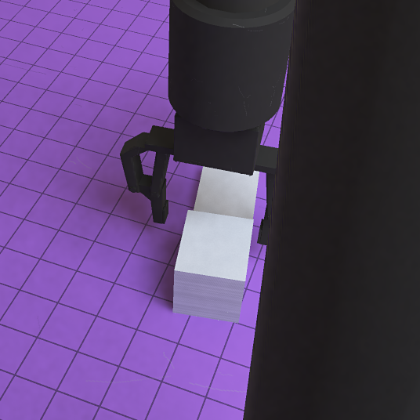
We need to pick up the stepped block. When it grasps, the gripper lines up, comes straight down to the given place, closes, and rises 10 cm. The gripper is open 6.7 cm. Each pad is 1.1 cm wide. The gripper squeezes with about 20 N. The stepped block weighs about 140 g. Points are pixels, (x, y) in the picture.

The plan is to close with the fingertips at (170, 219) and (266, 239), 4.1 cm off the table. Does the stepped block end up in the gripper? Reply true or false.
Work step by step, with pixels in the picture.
Way in: clear.
The fingers overlap it by 0.6 cm from their tips.
Width at the pads: 4.5 cm
Once gripped, the pads press on it head-on.
Weight: about 140 g
Center of mass: (216, 249), 0.1 cm horizontally from the middle of where it's gripped
The pads can hold that.
Answer: true
